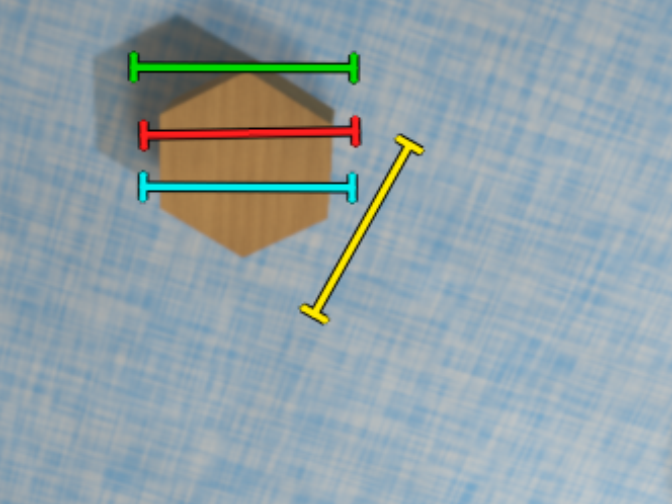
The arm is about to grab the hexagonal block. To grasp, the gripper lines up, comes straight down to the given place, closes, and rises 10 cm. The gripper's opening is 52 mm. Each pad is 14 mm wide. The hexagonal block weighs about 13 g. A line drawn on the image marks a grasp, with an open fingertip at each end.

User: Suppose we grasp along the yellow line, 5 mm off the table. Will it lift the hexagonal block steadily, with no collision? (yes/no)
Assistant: no
